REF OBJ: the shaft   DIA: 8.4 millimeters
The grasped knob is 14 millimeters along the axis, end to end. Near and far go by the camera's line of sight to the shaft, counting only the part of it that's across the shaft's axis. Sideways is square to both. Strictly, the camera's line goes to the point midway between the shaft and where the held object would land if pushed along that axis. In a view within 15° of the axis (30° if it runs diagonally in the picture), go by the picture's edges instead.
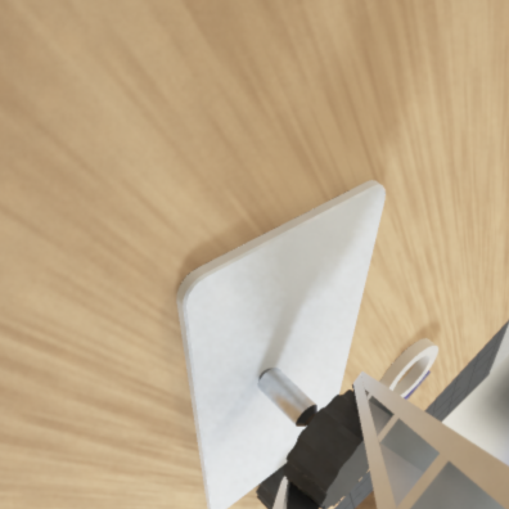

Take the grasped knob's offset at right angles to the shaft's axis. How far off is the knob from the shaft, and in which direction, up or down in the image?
1.2 mm down
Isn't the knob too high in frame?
No
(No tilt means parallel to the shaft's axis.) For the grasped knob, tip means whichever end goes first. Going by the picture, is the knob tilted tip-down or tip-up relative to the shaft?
tip-down
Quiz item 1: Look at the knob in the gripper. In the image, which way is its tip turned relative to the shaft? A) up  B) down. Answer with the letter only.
B
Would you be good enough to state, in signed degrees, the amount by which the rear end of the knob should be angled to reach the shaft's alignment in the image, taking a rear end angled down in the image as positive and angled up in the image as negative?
+6°
